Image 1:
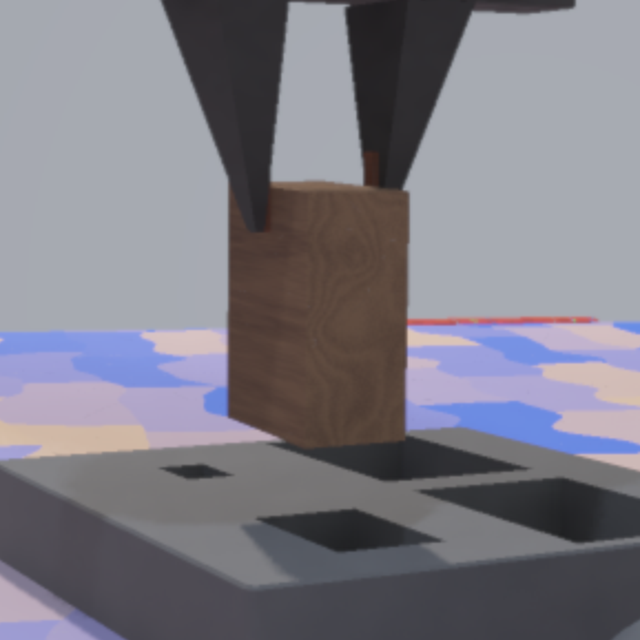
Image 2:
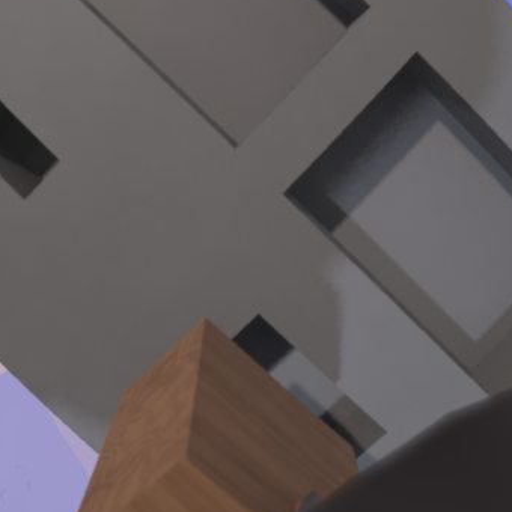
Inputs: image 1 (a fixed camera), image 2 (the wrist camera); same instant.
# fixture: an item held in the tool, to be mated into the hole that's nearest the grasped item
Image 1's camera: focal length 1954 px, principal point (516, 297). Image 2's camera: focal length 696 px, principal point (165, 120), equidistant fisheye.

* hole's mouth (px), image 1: (347, 529)
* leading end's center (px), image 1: (313, 428)
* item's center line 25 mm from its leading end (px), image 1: (315, 310)
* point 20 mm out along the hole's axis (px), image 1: (347, 433)
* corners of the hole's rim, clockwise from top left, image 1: (252, 518), (355, 508), (447, 541), (338, 552)
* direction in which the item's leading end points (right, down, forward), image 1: [-0.02, 0.99, 0.11]
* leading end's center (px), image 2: (239, 422)
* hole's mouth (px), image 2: (285, 411)
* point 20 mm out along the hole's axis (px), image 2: (289, 453)
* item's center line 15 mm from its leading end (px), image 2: (239, 461)
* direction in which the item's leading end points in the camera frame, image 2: [0.10, -0.05, 0.99]
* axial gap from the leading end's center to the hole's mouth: 19.7 mm
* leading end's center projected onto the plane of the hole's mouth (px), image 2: (241, 384)
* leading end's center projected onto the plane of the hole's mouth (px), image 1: (313, 520)
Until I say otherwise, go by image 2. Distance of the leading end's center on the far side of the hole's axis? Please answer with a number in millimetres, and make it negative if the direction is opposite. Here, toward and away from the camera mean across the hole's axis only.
-7.2
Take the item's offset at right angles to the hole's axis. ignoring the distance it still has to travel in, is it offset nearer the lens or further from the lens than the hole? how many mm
nearer the lens, 7.2 mm
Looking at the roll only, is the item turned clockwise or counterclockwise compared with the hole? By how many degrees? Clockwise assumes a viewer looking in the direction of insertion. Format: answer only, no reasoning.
0 degrees
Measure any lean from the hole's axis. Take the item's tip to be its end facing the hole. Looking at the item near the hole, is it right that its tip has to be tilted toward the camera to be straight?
No
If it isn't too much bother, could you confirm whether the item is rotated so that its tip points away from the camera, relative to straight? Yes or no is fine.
No
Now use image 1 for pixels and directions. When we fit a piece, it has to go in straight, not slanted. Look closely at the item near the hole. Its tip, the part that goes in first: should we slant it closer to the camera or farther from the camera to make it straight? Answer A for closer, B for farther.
A
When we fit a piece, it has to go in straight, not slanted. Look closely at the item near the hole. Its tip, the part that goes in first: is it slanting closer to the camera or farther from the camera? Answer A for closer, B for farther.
B
